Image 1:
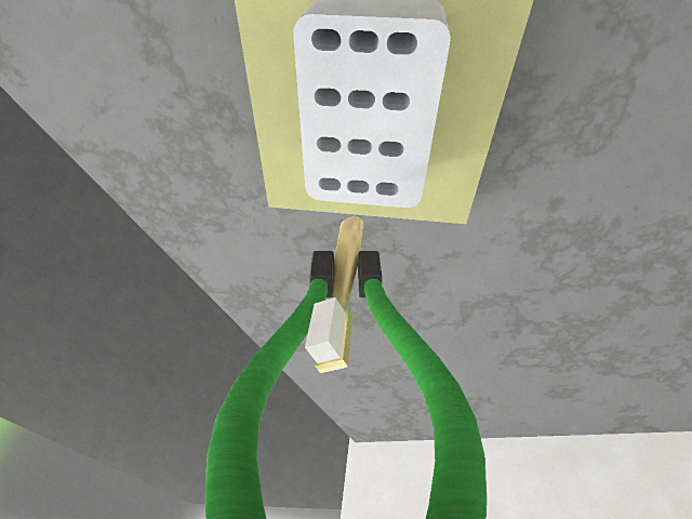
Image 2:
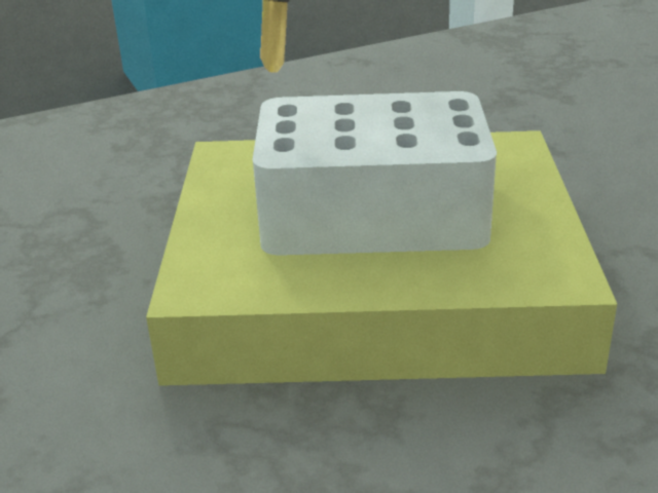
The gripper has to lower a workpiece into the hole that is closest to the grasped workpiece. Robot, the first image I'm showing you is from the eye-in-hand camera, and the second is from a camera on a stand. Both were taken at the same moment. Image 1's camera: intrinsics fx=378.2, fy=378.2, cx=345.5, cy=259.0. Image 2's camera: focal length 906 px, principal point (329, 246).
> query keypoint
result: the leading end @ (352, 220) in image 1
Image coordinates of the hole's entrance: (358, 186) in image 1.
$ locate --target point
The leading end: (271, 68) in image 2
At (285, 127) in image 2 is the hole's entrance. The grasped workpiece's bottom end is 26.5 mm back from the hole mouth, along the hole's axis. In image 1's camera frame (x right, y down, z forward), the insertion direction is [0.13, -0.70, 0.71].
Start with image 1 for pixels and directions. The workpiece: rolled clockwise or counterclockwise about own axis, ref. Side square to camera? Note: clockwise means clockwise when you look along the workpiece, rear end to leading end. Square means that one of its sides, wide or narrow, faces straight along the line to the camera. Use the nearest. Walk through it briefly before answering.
Across its leading end, its midline runs from (346, 222) to (358, 218)
Square to the camera, that would run from (345, 219) to (359, 221)
So it's rolled about 32° counterclockwise
Answer: counterclockwise
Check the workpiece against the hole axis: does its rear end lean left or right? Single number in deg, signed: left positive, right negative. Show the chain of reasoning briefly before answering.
Leading end at (352, 220)
50 mm back along its center line: (343, 280)
If it were straight, that would be at (339, 289)
The difference has a component of 2.2 px right
At about 2.25 px/mm, that's 2.2 / 2.25 = 1.0 mm
Its rear end leans asin(1.0 / 50) = 1° that way, so its leading end points left
Answer: -1
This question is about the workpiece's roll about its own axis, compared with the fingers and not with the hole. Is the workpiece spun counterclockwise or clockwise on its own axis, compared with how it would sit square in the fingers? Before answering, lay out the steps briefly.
Across its leading end, its midline runs from (346, 222) to (358, 218)
Square in the fingers, that would run from (345, 220) to (359, 220)
So it's rolled about 26° counterclockwise
Answer: counterclockwise
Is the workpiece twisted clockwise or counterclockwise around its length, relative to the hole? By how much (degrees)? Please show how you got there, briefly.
Across its leading end, its midline runs from (346, 222) to (358, 218)
Matched to the hole, that would run from (345, 220) to (359, 220)
So it's rolled about 27° counterclockwise
Answer: 27° counterclockwise
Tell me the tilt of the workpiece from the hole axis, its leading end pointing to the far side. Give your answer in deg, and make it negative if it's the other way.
7
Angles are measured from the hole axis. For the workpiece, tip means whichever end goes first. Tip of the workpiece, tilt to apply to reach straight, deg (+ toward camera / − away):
7°
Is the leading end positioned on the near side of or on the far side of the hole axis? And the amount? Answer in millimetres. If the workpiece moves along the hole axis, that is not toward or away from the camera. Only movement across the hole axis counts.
4.1 mm to the far side
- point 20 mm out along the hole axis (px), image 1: (354, 207)
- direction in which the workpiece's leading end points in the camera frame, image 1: [0.09, -0.61, 0.79]
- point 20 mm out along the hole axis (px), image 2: (282, 83)
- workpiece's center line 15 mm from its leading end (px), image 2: (273, 34)
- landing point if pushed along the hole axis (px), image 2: (276, 127)
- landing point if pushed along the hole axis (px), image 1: (357, 192)
